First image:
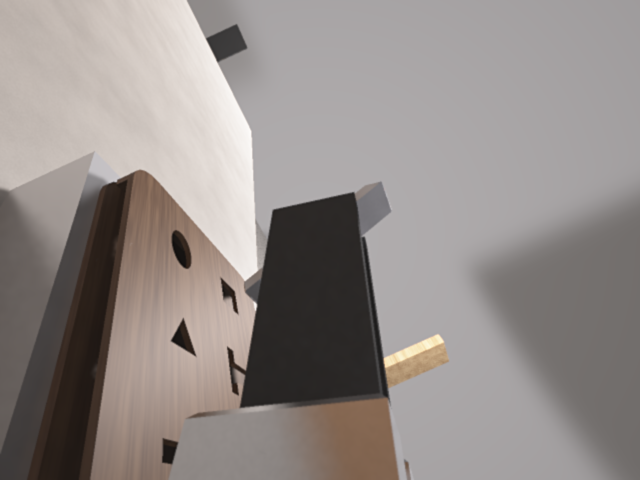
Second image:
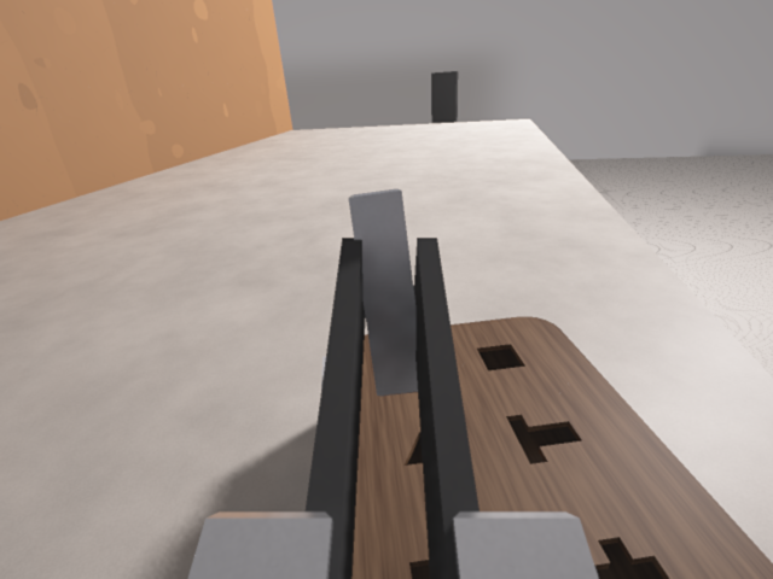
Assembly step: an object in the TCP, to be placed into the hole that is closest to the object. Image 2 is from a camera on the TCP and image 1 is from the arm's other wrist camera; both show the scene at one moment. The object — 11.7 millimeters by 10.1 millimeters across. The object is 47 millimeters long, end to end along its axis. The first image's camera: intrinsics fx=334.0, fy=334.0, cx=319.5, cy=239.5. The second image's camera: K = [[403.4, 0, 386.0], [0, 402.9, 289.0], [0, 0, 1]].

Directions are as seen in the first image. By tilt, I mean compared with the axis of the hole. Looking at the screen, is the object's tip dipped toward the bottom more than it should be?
Yes

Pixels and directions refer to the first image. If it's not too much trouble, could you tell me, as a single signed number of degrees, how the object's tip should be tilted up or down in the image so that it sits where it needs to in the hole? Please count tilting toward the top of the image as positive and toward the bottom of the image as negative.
+15.3°

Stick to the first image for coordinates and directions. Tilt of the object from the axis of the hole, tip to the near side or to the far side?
Near side

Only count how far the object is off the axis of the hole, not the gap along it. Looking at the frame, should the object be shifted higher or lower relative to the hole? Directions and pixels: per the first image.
Lower

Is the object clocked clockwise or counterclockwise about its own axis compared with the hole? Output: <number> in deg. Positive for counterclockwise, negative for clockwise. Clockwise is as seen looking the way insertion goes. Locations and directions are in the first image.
-6.9

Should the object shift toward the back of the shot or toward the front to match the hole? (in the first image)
Toward the back

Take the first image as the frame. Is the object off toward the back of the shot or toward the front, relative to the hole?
Toward the front
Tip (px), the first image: (250, 296)
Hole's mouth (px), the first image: (184, 338)
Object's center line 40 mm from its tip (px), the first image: (362, 206)
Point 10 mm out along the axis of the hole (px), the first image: (216, 323)
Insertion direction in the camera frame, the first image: [-0.91, 0.41, 0.02]
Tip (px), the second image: (401, 388)
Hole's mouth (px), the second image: (424, 451)
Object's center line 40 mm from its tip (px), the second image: (379, 224)
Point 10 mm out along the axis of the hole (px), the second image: (423, 424)
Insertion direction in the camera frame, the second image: [0.06, 0.88, 0.46]
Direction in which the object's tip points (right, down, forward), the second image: [0.13, 0.98, 0.18]
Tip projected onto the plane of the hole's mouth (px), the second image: (405, 454)
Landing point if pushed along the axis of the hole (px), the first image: (172, 331)

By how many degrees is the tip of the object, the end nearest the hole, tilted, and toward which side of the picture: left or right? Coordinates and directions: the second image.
4.4° to the right

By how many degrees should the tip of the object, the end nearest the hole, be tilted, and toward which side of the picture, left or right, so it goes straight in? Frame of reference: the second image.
4.4° to the left
